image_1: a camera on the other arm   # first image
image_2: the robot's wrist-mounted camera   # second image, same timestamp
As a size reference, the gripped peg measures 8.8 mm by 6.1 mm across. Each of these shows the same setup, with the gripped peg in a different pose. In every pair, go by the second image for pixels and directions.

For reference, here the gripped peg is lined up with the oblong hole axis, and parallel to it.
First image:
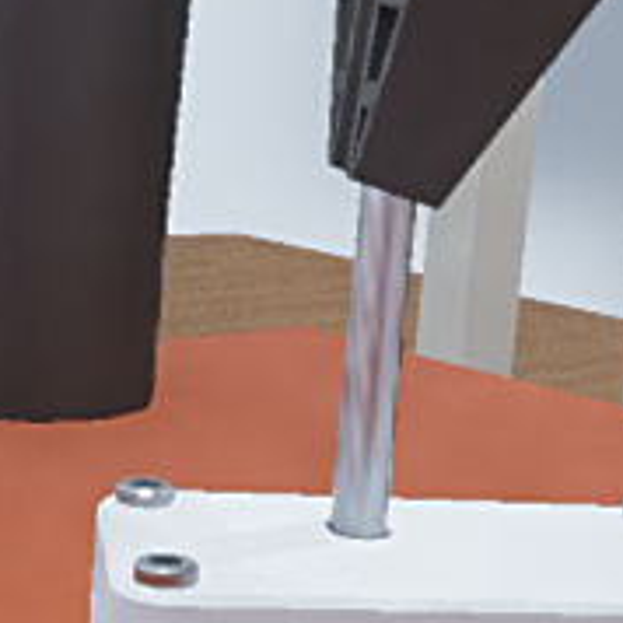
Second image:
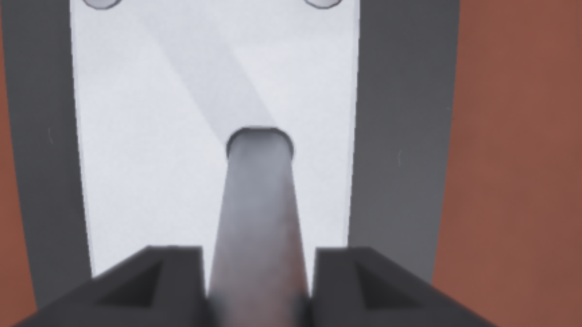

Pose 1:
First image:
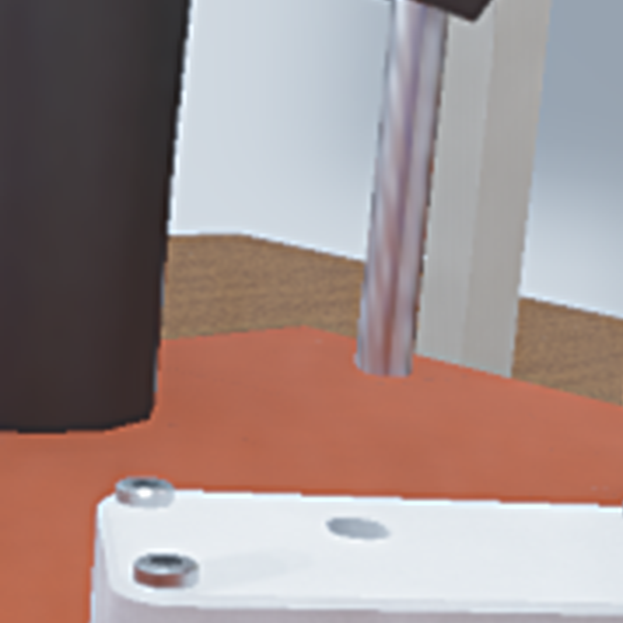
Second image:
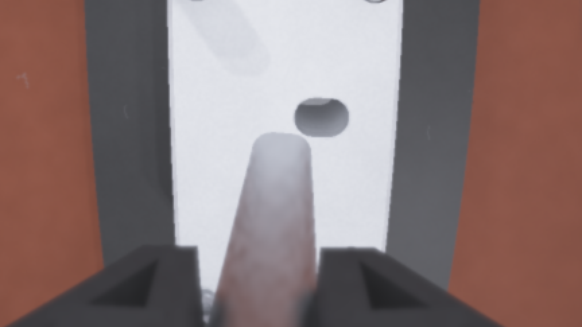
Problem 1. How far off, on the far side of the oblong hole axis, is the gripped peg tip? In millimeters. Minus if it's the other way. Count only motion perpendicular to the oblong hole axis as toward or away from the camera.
-1.7
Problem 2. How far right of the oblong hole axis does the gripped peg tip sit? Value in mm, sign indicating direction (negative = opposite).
-7.3
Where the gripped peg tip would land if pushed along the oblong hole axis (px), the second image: x=280, y=116
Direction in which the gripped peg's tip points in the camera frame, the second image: [0.07, -0.28, 0.96]

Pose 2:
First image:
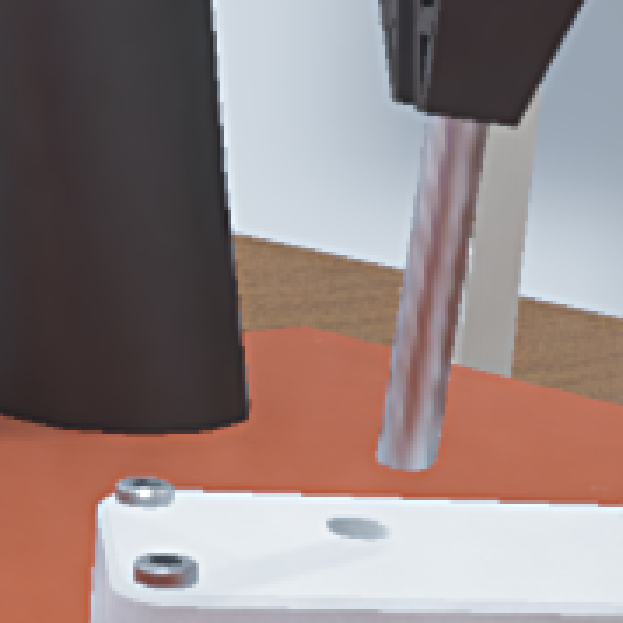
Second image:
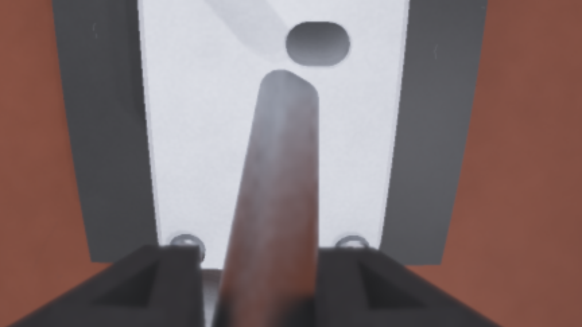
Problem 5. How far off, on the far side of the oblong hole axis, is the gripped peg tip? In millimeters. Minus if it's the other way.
+3.0
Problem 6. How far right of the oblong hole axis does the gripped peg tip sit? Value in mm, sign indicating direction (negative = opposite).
-5.4
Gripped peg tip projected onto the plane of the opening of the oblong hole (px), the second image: x=286, y=68
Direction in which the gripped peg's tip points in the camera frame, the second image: [0.09, -0.49, 0.87]
